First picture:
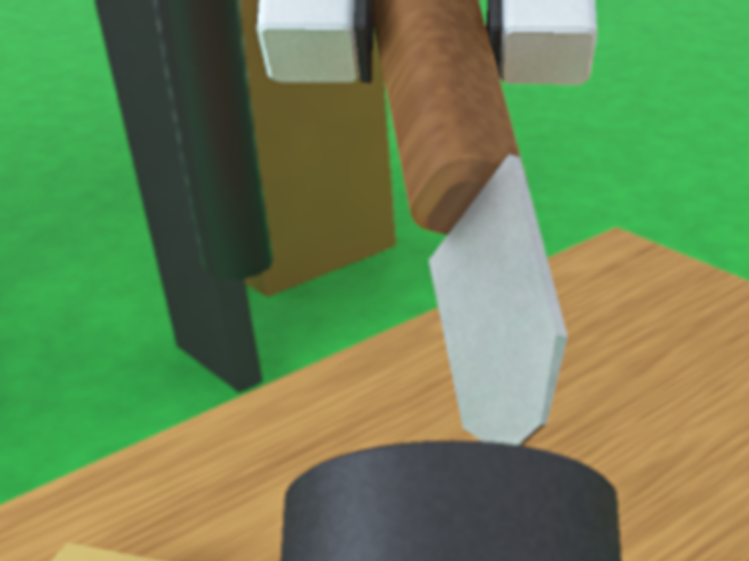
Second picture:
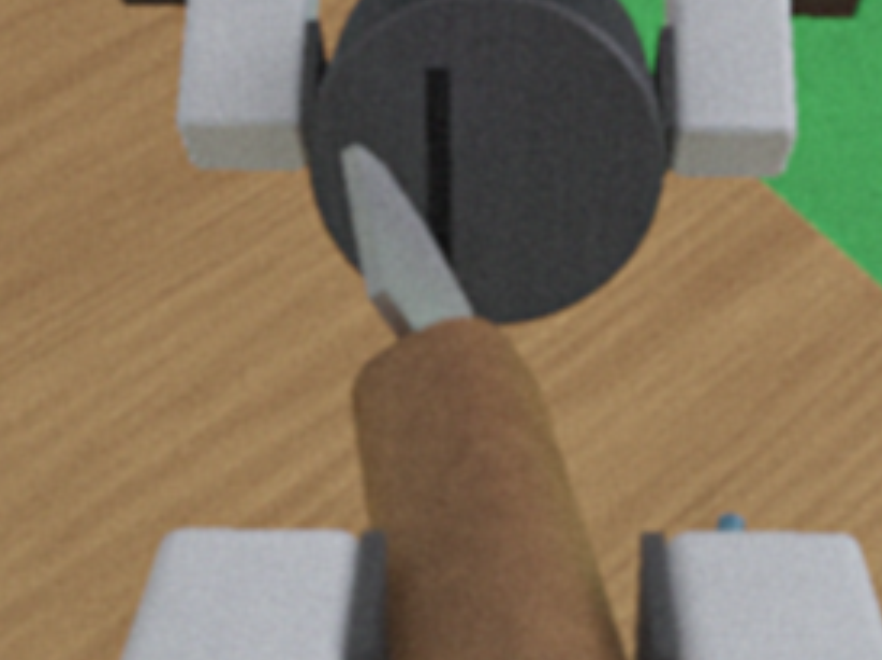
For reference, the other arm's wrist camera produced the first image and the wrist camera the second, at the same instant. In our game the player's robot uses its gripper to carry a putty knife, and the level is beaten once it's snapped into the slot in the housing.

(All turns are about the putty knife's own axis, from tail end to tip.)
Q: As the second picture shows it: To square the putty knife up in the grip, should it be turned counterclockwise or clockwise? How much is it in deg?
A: clockwise, 29.1°
